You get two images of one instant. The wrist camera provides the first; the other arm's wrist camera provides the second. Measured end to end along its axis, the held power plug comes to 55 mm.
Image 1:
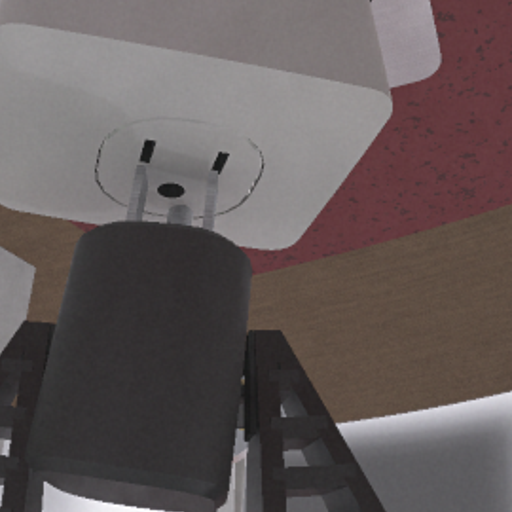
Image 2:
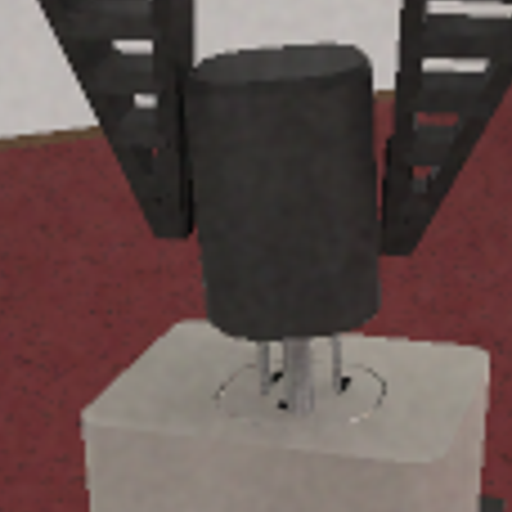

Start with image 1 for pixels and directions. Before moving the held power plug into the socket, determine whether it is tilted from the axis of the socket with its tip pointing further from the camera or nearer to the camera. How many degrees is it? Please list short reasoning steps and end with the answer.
If it were straight, the held power plug would be seen about 58° from end-on
It's seen about 57° from end-on
Its back end leans 58 - 57 = 1° nearer to the camera, so its tip points further from the camera
Answer: 1° further
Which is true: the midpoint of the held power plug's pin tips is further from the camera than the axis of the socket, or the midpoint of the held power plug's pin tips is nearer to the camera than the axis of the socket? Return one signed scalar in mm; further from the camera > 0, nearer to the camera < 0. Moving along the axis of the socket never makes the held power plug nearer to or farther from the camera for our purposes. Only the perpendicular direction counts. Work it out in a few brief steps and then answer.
Image 1: tip at (179, 192), socket at (177, 173)
Image 2: tip at (301, 399), socket at (301, 391)
Let g be the gap along the axis, d the offset away from image 1's camera, and s the offset to the right in image 1
s ≈ 0.6 mm
In image 1 it looks 3.5 mm out along the axis: 0.83 g + 0.56 d = 3.5
In image 2 it looks -1.2 mm out along the axis: 0.92 g - 0.38 d - 0.04 s = -1.2
Solving: g = 0.8 mm, d = 5.1 mm
Answer: 5.1
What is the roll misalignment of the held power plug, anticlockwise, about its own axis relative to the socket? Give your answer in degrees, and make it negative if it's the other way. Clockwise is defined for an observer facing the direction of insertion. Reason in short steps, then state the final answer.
Across its tip, its midline runs from (141, 189) to (218, 195)
Matched to the socket, that would run from (142, 184) to (216, 201)
So it's rolled about 15° anticlockwise
Answer: 15
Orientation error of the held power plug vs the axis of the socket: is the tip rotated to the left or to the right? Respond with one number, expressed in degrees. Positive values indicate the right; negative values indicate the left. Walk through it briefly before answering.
Tip at (179, 192)
50 mm back along its center line: (134, 465)
If it were straight, that would be at (157, 469)
The difference has a component of 23.6 px to the left
At about 6.7 px/mm, that's 23.6 / 6.7 = 3.5 mm
Its back end leans asin(3.5 / 50) = 4° that way, so its tip points to the right
Answer: 4
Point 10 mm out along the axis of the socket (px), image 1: (174, 222)
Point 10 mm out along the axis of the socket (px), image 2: (301, 337)
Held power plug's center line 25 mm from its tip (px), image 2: (291, 256)
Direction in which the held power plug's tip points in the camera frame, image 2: [0.08, 0.86, 0.51]
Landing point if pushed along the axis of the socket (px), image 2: (301, 403)
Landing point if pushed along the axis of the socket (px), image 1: (179, 189)
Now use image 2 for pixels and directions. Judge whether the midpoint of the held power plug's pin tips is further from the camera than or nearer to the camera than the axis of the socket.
Nearer
